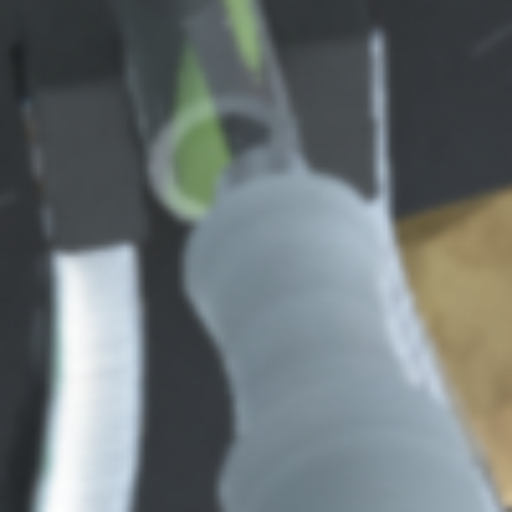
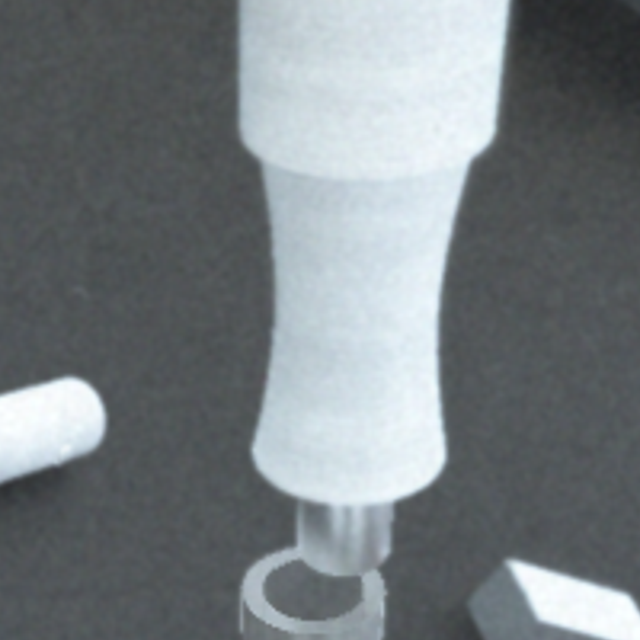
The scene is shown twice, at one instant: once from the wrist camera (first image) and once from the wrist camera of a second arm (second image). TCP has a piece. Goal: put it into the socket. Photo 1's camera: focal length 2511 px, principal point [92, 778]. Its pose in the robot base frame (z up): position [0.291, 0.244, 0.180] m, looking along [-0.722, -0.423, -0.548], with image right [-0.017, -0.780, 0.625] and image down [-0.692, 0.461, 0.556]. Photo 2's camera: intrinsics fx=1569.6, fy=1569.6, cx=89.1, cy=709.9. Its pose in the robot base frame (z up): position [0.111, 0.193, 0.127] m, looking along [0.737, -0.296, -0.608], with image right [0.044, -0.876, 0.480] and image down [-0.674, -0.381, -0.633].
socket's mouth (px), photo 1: [225, 161]
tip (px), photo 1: [262, 186]
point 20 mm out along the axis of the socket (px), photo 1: [272, 345]
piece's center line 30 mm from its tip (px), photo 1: [345, 480]
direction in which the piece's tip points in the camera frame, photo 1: [-0.11, -0.72, 0.69]
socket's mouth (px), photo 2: [313, 588]
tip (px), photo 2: [342, 549]
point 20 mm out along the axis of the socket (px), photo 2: [322, 336]
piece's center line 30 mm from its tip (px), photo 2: [366, 121]
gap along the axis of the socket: 3.3 mm
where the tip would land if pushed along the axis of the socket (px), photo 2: [340, 587]
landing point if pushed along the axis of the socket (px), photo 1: [254, 158]

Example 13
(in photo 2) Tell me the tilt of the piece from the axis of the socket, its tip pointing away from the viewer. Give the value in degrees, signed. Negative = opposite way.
-0.4
